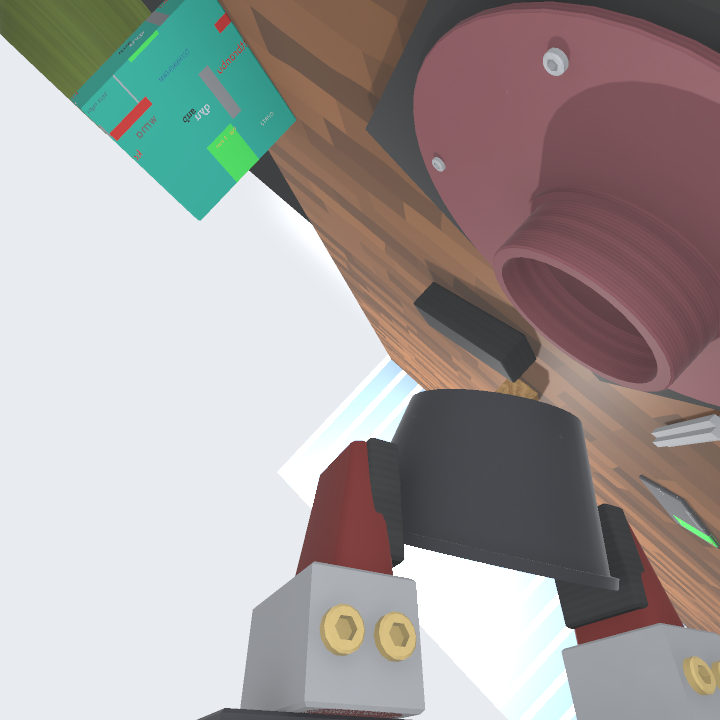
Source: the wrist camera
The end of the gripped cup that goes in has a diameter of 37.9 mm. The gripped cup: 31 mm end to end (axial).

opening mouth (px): [572, 321]
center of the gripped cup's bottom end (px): [492, 414]
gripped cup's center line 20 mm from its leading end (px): [480, 502]
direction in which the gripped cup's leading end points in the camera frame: [0.21, -0.94, 0.28]
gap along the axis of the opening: 27.1 mm
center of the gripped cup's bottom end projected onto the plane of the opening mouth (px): [572, 328]
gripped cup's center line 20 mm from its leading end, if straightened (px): [433, 478]

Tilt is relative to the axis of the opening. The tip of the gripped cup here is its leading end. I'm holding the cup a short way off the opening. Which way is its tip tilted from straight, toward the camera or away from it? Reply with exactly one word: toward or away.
away

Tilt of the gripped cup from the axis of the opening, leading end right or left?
left

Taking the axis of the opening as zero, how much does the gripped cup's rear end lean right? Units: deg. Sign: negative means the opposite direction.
33

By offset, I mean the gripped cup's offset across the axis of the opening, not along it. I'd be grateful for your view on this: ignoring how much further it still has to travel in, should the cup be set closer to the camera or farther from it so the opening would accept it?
closer

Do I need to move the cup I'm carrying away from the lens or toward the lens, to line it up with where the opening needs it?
I need to move it toward the lens.
